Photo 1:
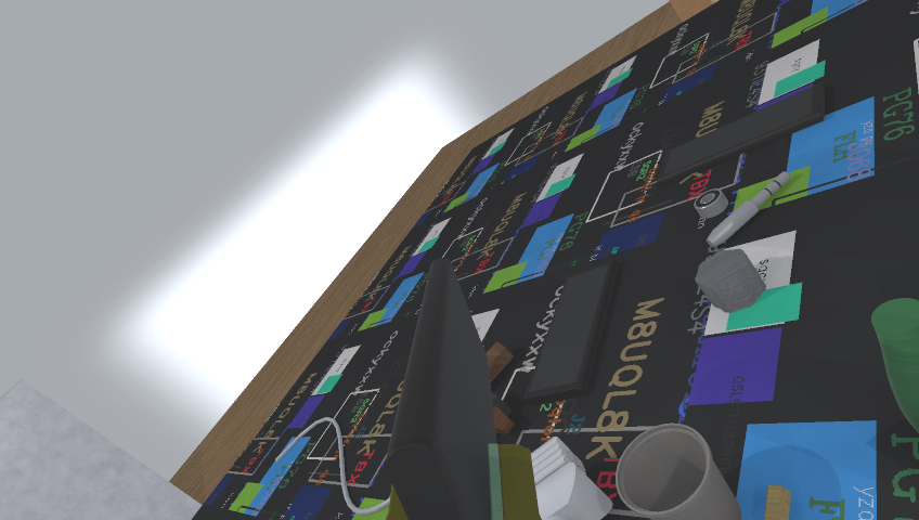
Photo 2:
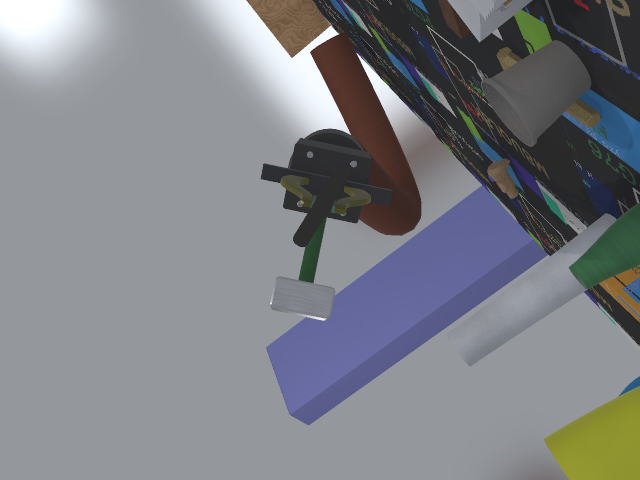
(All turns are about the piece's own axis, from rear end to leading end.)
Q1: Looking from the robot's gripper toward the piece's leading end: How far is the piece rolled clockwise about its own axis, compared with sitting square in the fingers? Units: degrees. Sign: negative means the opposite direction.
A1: -20
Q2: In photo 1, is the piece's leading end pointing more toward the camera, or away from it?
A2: away
